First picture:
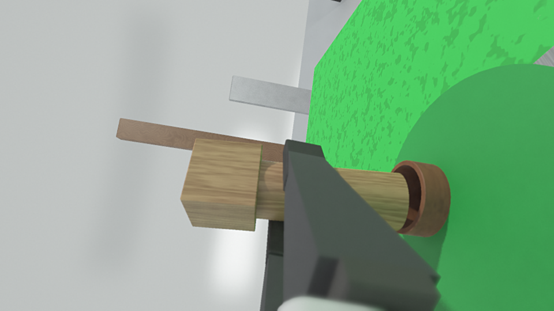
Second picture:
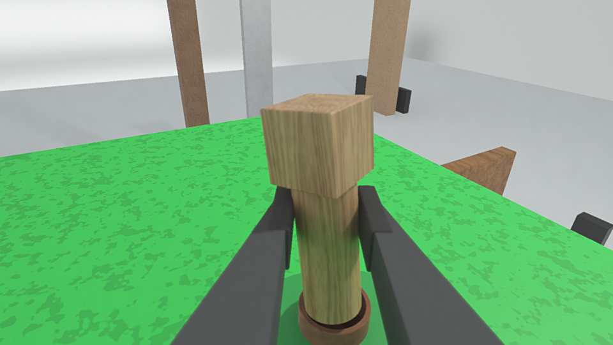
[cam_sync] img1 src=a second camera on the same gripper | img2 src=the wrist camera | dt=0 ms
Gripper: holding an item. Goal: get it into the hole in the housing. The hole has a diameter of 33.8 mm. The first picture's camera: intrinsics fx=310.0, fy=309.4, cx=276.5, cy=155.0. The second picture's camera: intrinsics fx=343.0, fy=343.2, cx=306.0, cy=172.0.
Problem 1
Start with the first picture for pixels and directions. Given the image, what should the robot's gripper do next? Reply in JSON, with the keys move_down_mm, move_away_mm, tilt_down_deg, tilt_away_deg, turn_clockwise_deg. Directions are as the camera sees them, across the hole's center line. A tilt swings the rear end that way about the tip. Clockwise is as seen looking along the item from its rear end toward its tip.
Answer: {"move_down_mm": -3.0, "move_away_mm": 2.8, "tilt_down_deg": -3, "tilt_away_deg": -8, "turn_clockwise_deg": 0}
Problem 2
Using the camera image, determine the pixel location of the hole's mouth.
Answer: (401, 196)
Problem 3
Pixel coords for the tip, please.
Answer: (395, 201)
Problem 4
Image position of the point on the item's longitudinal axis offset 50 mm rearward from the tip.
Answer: (299, 193)
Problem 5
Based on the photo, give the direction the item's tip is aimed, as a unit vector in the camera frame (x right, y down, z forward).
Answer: [1.00, 0.09, 0.02]
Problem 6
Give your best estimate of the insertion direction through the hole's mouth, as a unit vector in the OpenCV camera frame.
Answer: [0.98, 0.15, 0.15]
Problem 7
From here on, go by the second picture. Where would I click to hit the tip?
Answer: (332, 302)
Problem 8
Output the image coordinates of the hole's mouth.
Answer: (334, 302)
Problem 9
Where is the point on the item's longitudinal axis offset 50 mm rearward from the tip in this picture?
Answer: (326, 218)
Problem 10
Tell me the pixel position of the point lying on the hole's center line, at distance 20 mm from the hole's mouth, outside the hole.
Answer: (336, 274)
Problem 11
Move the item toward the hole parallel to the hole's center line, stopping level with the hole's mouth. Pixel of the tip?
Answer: (332, 308)
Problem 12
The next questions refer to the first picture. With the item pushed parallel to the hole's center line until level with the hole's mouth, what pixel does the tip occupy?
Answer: (403, 202)
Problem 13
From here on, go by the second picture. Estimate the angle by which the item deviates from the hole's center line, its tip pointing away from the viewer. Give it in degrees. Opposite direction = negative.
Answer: -4.6
